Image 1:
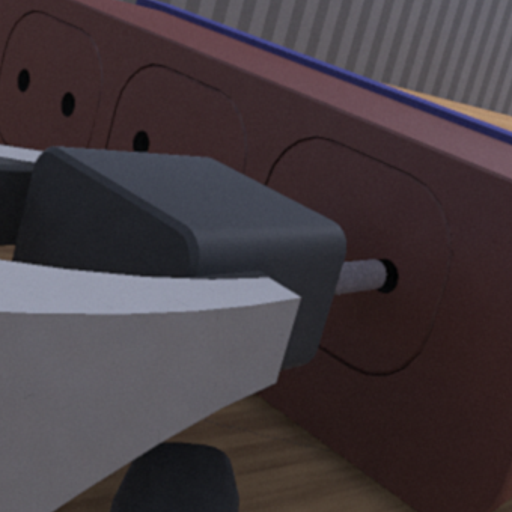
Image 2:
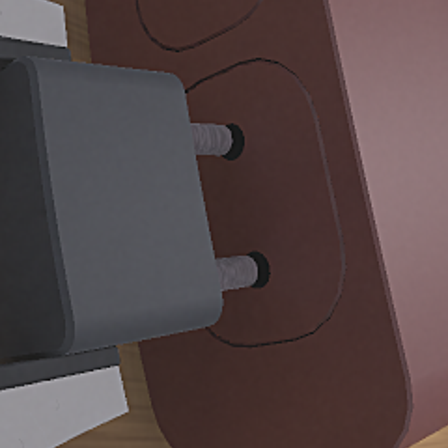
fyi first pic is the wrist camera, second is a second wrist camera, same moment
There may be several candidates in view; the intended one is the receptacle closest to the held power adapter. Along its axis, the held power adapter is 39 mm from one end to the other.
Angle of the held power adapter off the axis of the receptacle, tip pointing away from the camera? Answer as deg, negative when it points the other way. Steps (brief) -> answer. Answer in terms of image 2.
Tip at [235, 204]
30 mm back along its center line: [63, 213]
If it were straight, that would be at [62, 213]
The difference has a component of 0.9 px nearer to the camera
At about 4.78 px/mm, that's 0.9 / 4.78 = 0.2 mm
Its back end leans asin(0.2 / 30) = 0° that way
Final answer: 0
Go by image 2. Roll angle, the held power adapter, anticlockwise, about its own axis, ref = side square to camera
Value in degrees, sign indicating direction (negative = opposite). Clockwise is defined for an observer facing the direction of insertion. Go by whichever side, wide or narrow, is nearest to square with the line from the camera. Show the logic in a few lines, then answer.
Across its tip, its midline runs from [220, 126] to [251, 285]
Square to the camera, that would run from [231, 123] to [240, 286]
So it's rolled about 10° anticlockwise
Final answer: 10
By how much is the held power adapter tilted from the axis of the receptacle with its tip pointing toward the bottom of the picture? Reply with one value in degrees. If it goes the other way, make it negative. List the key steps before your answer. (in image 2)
Tip at [235, 204]
30 mm back along its center line: [63, 213]
If it were straight, that would be at [62, 213]
The difference has a component of 0.3 px toward the top of the picture
At about 8.67 px/mm, that's 0.3 / 8.67 = 0.0 mm
Its back end leans asin(0.0 / 30) = 0° that way
Final answer: 0
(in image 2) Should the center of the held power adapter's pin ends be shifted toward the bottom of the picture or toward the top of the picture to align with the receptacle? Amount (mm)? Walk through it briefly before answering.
Tip at [235, 204], receptacle at [242, 205]
Gap along the axis ≈ 2.1 mm
Pushed straight in, it lands at [245, 204]
Its miss has a component of 1.1 px toward the top of the picture
Scale that way ≈ 6.93 px/mm
Offset = 1.1 / 6.93 = 0.2 mm
Final answer: 0.2 mm down
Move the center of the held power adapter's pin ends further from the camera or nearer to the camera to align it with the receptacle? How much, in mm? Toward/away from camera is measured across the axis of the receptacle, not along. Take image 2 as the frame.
0.5 mm further
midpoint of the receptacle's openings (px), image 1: [341, 252]
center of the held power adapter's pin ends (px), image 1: [332, 249]
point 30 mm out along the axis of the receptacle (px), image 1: [175, 266]
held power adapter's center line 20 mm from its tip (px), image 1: [228, 257]
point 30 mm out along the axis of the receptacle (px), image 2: [74, 214]
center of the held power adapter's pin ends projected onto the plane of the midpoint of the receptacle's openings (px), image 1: [341, 249]
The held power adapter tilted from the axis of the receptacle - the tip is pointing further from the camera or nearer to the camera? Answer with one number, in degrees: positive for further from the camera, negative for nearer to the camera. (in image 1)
0
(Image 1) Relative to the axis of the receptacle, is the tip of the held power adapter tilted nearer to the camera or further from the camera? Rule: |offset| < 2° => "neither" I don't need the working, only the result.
neither
